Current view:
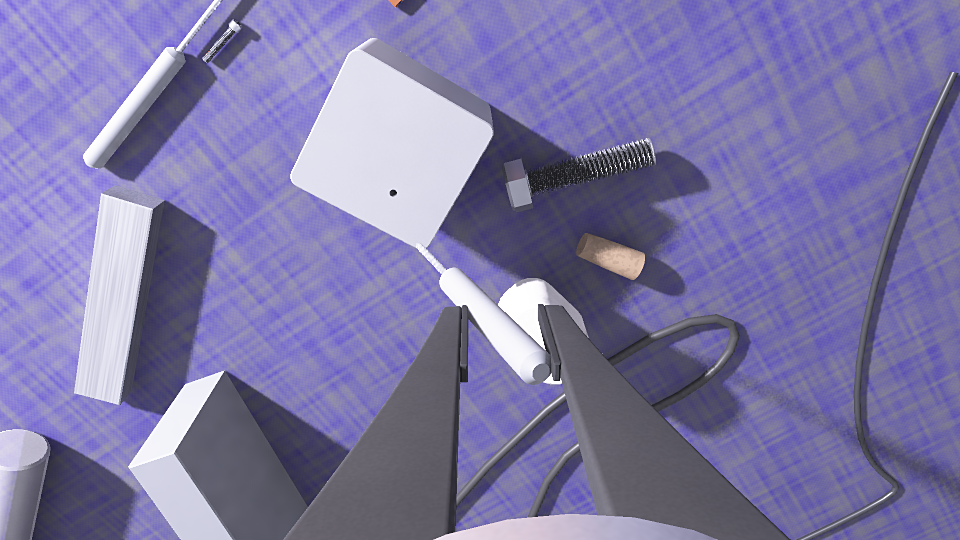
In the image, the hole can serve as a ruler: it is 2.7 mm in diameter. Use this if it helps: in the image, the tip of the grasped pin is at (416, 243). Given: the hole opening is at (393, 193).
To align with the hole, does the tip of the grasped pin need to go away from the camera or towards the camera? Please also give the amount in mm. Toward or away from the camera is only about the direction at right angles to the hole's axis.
Towards, 10 mm
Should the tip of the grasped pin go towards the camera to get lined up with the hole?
Yes
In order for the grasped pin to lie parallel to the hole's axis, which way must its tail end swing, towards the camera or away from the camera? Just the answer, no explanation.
Away
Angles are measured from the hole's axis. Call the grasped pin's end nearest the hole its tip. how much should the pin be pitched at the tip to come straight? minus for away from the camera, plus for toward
+9.1°
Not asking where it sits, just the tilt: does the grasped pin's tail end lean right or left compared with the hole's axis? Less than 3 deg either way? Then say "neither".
Right
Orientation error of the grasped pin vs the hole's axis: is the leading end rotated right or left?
Left
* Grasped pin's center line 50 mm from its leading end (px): (465, 294)
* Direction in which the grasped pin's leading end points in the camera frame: [-0.36, -0.32, 0.88]
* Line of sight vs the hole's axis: 18.0 deg
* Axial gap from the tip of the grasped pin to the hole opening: 17 mm
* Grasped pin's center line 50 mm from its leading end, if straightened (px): (403, 308)
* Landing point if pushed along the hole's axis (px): (419, 226)
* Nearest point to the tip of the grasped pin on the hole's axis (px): (388, 207)
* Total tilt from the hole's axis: 20.3 deg
